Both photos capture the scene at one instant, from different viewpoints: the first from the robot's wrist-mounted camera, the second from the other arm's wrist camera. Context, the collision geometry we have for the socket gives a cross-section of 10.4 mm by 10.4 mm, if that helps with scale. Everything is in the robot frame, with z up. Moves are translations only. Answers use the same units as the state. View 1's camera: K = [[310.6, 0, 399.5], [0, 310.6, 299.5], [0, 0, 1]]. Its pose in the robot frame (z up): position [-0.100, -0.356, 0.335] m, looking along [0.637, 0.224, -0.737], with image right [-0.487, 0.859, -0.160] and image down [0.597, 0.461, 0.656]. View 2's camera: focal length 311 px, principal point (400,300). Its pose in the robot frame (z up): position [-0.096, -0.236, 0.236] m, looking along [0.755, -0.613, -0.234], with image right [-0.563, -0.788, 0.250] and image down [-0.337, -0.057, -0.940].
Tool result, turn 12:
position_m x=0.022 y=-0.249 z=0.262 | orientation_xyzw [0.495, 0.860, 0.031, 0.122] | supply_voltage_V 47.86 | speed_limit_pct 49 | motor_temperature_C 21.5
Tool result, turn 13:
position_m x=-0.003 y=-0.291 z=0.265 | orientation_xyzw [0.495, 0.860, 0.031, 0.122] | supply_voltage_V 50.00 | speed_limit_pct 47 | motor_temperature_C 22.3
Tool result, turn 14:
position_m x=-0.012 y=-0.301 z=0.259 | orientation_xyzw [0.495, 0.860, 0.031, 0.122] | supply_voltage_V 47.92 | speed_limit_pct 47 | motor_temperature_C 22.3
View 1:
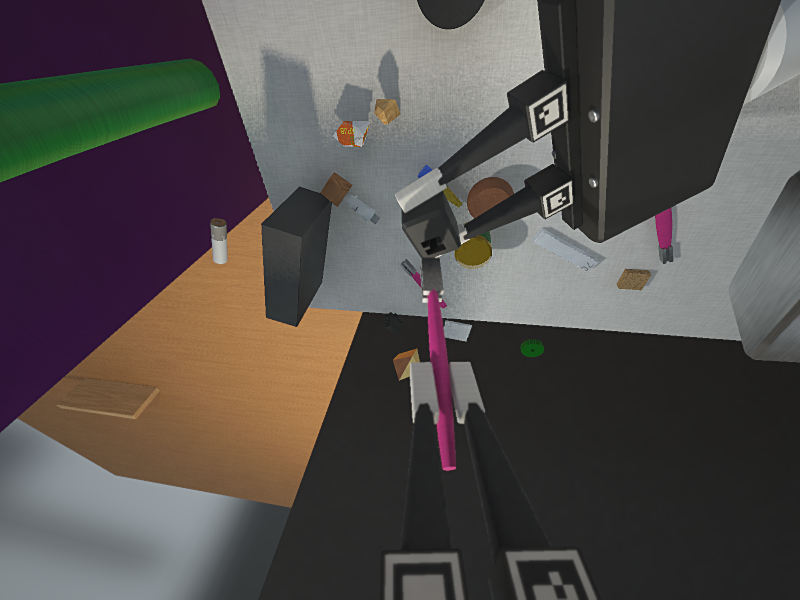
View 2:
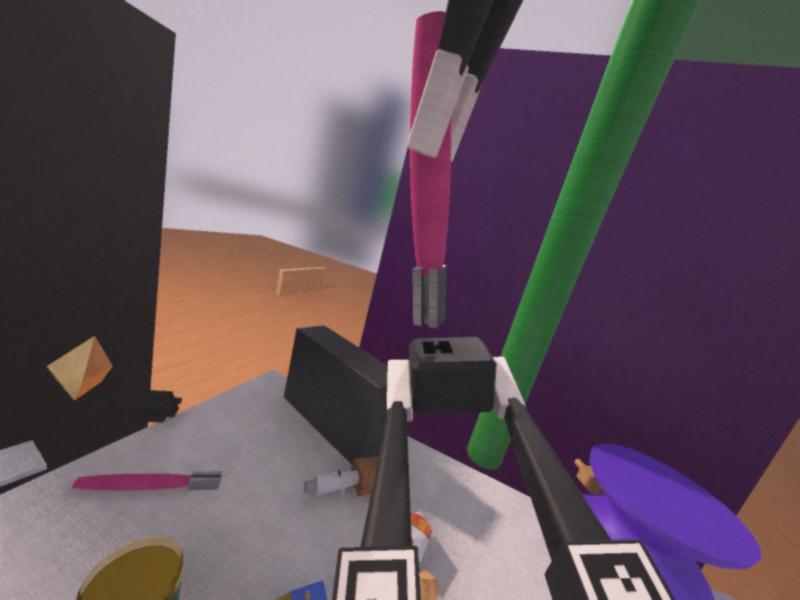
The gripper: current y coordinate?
-0.301

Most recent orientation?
[0.495, 0.860, 0.031, 0.122]

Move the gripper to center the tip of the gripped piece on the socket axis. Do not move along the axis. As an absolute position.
x=-0.016 y=-0.301 z=0.259

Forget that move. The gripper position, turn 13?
x=-0.003 y=-0.291 z=0.265
